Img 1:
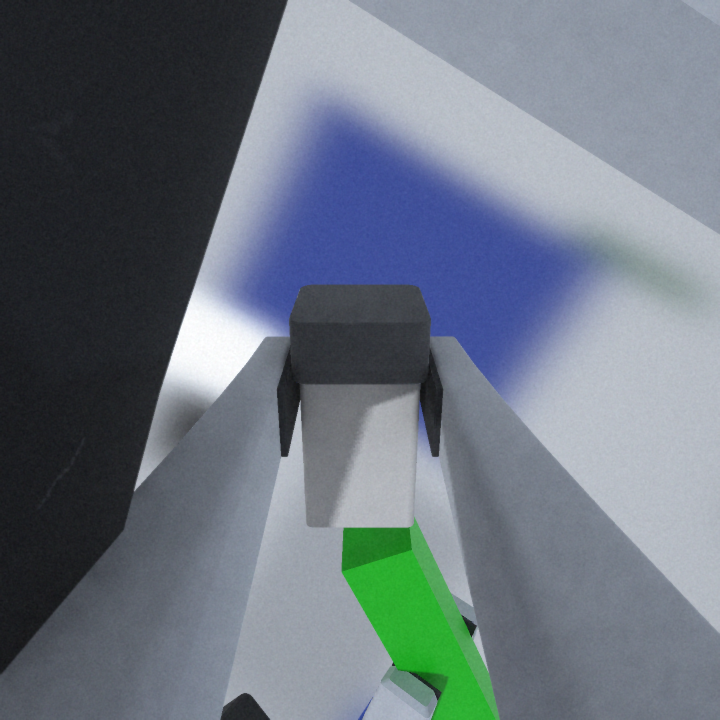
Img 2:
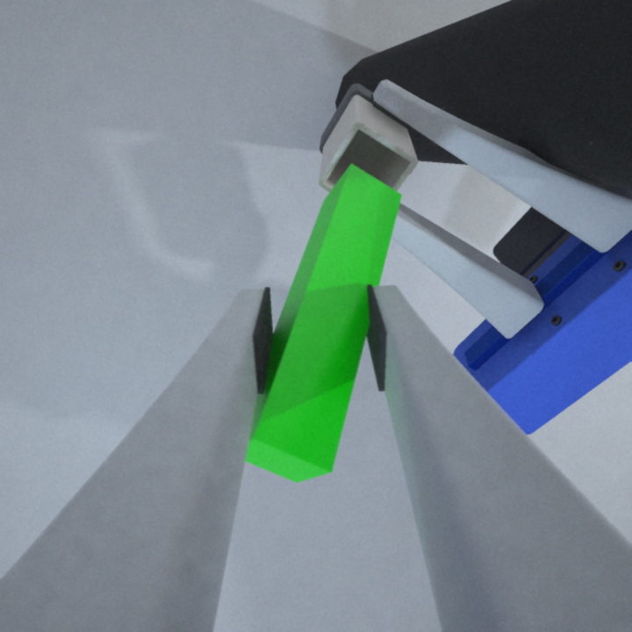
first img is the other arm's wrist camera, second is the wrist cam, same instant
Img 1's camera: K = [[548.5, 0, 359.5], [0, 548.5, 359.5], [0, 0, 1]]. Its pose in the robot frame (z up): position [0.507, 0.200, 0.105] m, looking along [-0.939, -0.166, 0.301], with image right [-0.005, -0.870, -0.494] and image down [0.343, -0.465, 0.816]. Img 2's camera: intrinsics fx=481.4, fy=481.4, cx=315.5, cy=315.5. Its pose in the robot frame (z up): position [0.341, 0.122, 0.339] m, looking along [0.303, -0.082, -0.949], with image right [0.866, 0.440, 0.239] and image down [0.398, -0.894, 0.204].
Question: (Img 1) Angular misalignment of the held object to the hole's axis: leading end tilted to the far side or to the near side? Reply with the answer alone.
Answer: Near side
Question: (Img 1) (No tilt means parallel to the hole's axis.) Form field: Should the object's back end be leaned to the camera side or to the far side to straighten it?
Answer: The back end should be leaned 2° to the camera side.
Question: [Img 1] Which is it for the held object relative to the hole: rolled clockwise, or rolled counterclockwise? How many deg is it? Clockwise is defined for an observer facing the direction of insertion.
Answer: 1° counterclockwise
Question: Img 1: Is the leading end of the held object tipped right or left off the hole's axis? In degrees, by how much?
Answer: 23° left
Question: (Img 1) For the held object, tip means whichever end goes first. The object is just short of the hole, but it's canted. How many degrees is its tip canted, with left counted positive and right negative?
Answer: +23°
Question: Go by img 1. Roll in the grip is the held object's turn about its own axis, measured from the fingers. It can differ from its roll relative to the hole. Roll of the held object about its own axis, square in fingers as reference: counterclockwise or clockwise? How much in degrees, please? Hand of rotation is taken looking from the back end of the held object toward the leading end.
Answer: 28° clockwise
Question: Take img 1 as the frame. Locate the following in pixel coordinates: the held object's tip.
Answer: (375, 534)
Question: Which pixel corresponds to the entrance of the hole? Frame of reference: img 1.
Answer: (360, 495)
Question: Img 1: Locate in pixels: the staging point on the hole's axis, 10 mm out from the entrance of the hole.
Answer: (360, 526)
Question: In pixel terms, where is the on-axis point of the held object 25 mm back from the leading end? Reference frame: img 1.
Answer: (408, 597)
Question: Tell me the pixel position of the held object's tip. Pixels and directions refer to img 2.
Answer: (361, 197)
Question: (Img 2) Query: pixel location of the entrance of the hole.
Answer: (367, 173)
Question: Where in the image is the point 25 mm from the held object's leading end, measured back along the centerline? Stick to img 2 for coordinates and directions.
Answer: (343, 253)
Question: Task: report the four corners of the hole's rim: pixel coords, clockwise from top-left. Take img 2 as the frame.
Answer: (358, 129), (411, 163), (375, 212), (325, 183)
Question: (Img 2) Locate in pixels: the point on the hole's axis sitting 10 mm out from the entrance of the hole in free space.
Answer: (368, 184)
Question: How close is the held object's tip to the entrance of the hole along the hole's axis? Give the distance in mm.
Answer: 12.6 mm
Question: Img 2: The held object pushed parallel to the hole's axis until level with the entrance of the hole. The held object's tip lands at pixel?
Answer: (360, 183)
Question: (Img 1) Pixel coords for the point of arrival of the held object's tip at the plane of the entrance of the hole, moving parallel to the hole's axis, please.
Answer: (375, 495)
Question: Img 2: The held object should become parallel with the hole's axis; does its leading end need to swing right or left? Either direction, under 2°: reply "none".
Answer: Left
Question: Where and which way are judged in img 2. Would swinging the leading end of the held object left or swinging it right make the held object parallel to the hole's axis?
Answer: Left
